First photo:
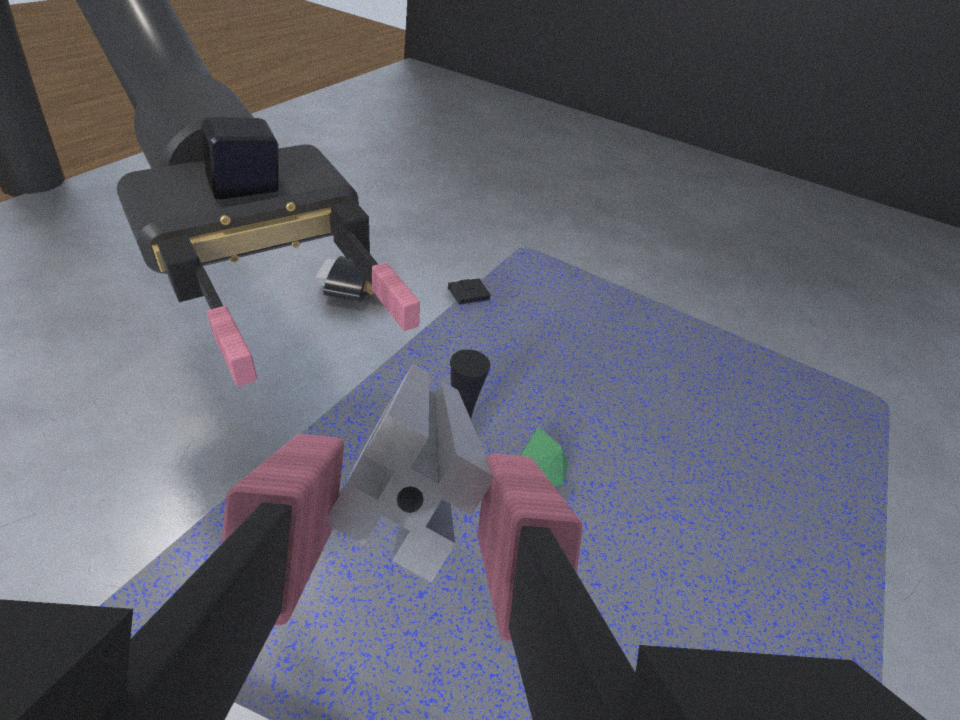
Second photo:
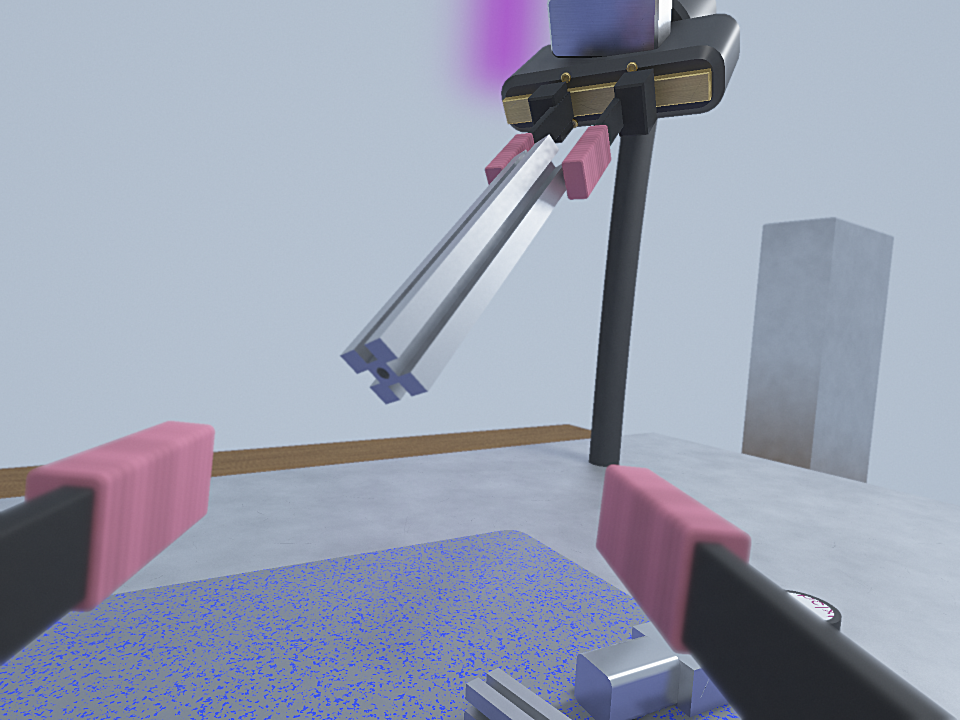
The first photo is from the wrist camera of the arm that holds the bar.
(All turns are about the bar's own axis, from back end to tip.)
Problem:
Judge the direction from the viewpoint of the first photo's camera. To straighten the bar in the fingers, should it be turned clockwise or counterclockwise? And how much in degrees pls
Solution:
counterclockwise, 24 degrees
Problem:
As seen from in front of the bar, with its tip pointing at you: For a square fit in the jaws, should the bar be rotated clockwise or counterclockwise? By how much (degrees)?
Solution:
clockwise, 24 degrees
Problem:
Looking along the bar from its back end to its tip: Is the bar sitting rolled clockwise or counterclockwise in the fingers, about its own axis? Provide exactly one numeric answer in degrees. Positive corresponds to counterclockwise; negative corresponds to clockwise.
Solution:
-24
